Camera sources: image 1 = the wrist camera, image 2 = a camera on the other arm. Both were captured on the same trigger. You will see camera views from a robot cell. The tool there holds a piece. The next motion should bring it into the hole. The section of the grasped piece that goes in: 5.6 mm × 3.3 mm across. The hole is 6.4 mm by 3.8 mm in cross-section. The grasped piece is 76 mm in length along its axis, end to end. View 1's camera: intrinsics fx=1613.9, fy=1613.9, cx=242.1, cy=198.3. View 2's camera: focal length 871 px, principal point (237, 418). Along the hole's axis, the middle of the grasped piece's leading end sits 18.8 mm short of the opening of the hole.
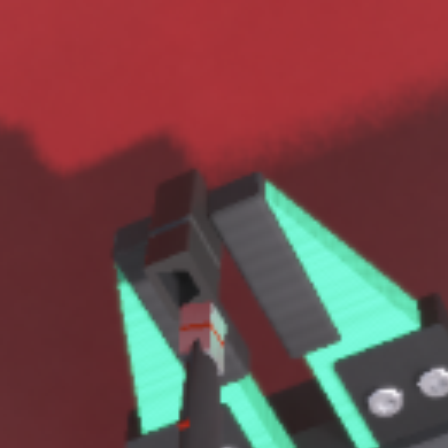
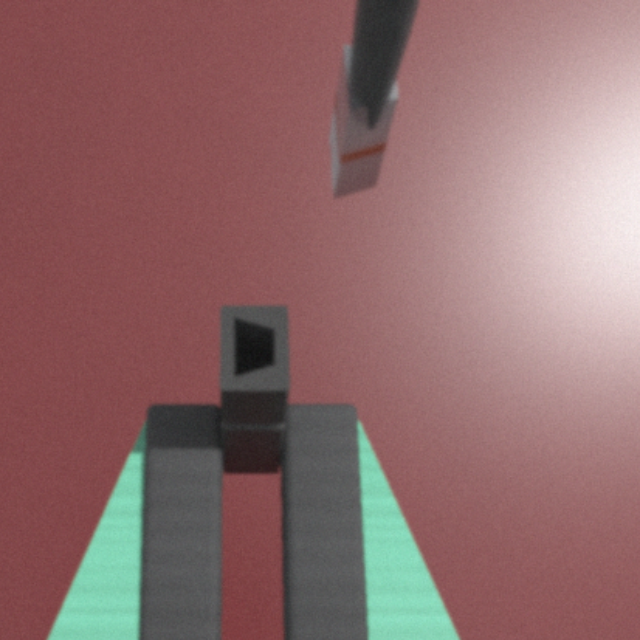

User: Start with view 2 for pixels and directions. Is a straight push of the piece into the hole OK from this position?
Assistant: Not yet. Swing the piece's tail end 2.2° away from the camera, pivoting on its tip. Move the piece 6 mm left and 6 mm toward the camera. Then push it straight in.
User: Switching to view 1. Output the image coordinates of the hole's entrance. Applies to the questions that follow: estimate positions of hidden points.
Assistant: (180, 286)
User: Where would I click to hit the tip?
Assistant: (205, 317)
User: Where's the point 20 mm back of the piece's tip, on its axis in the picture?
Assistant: (200, 426)
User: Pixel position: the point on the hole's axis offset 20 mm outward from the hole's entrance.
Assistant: (170, 376)
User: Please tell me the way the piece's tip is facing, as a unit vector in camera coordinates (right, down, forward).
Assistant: [0.01, -0.51, 0.86]
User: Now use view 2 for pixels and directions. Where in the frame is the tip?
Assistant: (352, 169)
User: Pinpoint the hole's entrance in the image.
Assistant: (254, 346)
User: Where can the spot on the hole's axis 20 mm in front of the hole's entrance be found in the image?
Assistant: (259, 215)
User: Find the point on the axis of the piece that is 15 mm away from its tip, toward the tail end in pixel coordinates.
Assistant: (384, 11)
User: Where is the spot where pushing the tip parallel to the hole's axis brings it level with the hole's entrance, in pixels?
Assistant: (328, 300)
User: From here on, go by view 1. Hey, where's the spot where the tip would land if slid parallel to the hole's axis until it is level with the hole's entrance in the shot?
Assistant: (212, 235)
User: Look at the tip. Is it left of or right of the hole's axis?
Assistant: right
